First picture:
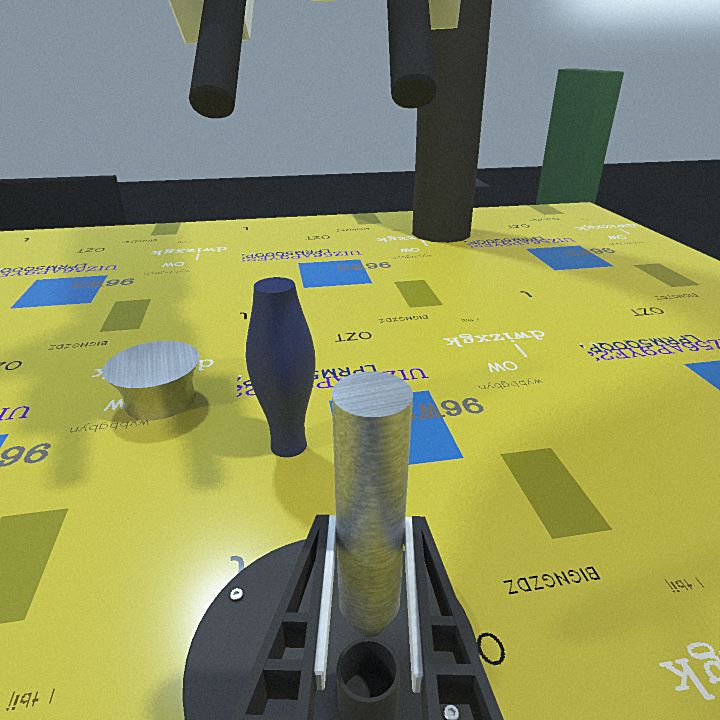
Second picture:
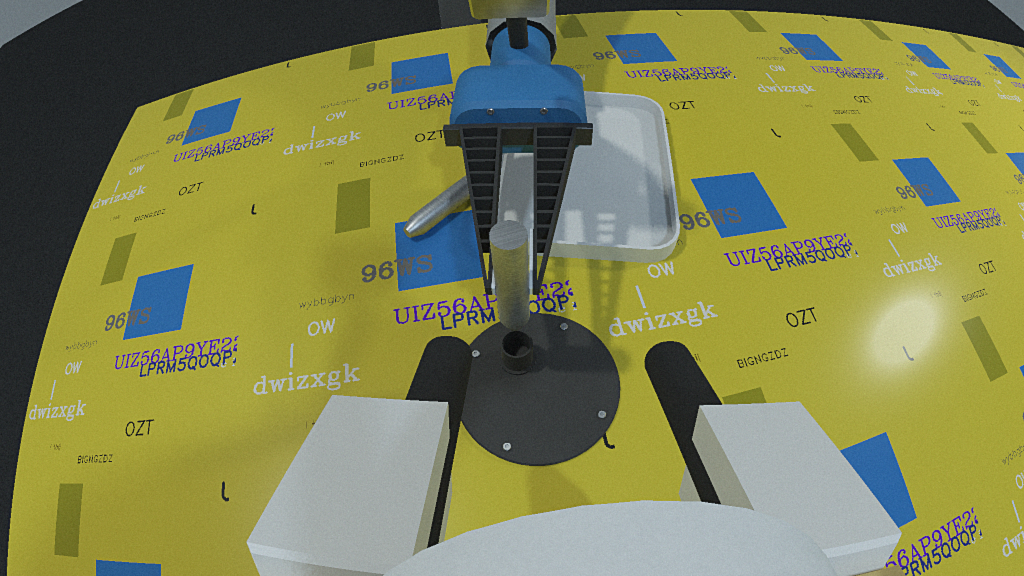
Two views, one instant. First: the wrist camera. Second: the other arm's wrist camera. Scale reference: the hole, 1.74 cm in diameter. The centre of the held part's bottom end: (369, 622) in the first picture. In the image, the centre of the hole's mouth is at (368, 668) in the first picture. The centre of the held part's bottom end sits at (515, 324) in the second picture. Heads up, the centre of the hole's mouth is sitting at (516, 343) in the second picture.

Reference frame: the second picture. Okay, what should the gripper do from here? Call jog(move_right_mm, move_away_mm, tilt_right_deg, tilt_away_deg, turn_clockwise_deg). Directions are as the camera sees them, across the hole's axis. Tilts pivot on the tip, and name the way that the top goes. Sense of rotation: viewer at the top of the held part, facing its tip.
jog(0.0, 0.0, 0, 0, 0)
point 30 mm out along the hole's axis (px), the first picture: (369, 608)
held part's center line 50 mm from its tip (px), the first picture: (370, 496)
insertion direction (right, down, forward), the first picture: [0.00, 0.86, 0.51]
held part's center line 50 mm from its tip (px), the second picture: (511, 273)
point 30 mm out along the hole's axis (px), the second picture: (514, 318)
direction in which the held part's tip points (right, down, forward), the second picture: [0.04, 0.56, 0.83]
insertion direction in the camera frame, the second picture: [0.04, 0.56, 0.83]
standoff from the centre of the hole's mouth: 23 mm
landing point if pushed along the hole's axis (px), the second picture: (516, 343)
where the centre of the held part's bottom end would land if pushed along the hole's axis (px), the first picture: (368, 668)
